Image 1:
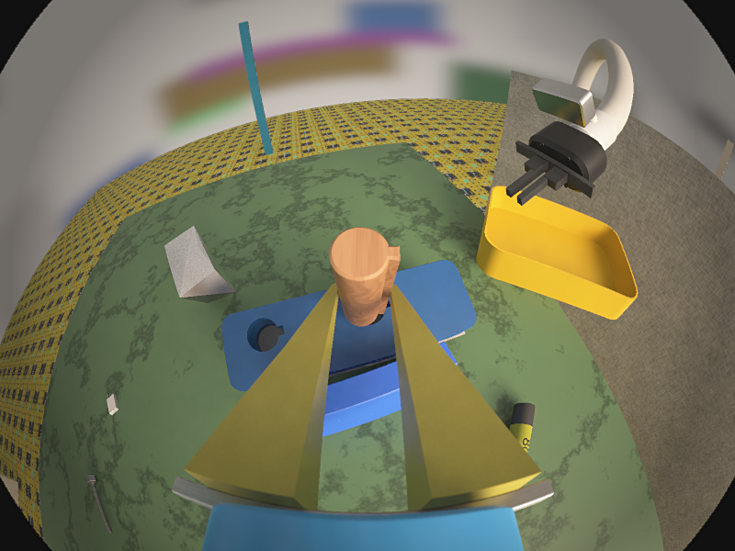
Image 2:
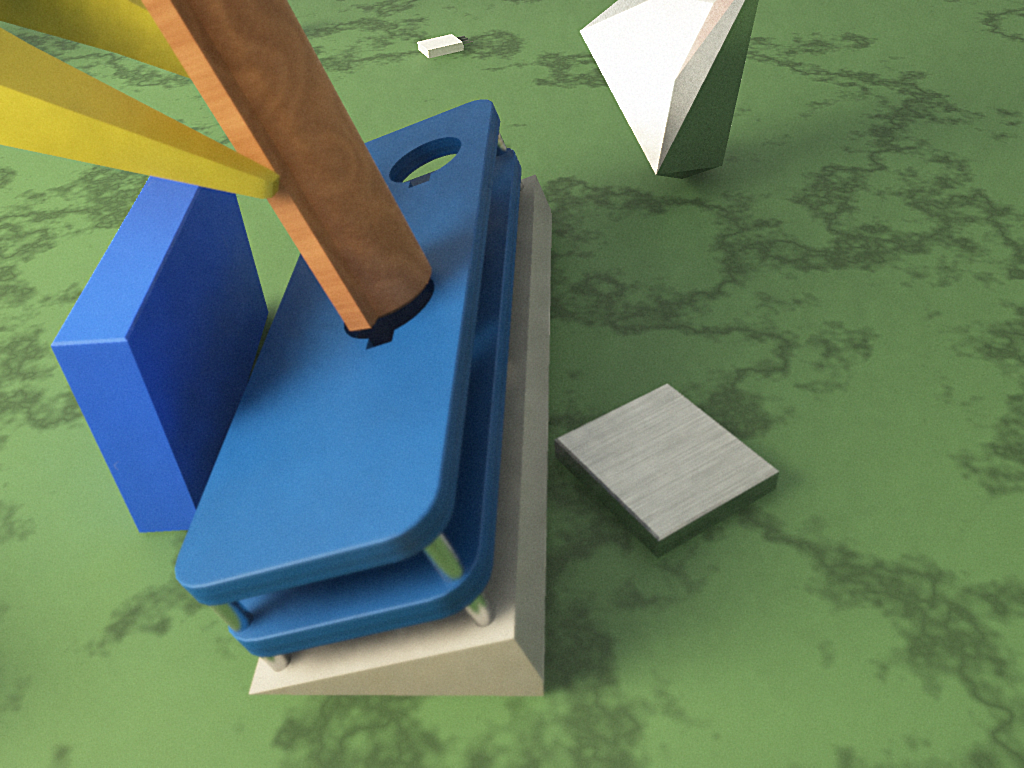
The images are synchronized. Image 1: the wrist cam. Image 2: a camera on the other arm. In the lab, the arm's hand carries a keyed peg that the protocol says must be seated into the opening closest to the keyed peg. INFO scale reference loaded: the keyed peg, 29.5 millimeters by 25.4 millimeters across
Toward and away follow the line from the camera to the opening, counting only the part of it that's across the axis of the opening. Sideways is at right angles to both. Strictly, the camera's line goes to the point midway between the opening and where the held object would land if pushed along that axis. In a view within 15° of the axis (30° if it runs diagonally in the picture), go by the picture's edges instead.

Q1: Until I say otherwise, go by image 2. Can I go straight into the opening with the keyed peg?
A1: Not yet. Turn the keyed peg 16.8 degrees counterclockwise, as seen from its back end. Move the keyed peg 2 mm left and 5 mm to the near side. Then slide it straight in.

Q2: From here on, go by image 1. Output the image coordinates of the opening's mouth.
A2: x=367, y=308

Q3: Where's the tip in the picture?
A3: x=361, y=310

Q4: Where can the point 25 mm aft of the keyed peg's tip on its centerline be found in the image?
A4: x=360, y=300

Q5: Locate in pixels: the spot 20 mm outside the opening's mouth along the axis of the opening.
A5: x=369, y=299

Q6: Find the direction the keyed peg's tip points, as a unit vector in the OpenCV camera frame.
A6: [-0.02, 0.39, 0.92]

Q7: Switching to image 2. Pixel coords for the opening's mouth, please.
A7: x=388, y=305

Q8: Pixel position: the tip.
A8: x=389, y=292

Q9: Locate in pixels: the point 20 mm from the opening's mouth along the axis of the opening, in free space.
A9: x=350, y=242

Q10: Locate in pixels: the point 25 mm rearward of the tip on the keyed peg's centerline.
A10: x=343, y=212

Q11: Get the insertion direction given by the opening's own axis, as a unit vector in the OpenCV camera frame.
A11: [0.39, 0.72, 0.58]

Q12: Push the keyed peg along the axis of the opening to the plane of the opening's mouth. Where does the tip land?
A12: x=390, y=293

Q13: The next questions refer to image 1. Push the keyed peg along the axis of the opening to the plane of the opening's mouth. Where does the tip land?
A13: x=361, y=310

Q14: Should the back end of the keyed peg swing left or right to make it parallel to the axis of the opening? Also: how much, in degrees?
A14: Right, 1.6 degrees
